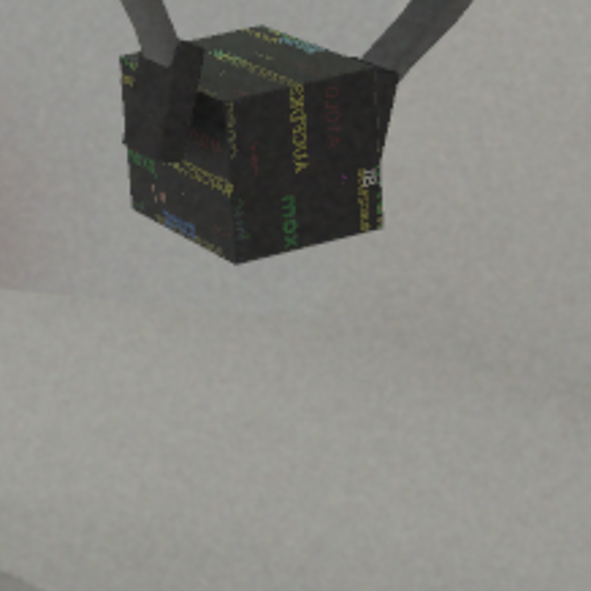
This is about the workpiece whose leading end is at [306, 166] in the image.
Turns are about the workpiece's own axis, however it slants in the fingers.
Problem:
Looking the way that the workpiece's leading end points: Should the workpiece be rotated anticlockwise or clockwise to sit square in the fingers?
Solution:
anticlockwise
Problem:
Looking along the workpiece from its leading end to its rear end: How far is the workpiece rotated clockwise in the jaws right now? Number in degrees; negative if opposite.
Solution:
-18
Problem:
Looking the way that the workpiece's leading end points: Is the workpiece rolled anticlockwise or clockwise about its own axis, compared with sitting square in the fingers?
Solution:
clockwise
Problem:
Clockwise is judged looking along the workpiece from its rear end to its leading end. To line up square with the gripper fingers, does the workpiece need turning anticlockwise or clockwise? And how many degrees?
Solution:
anticlockwise, 18°
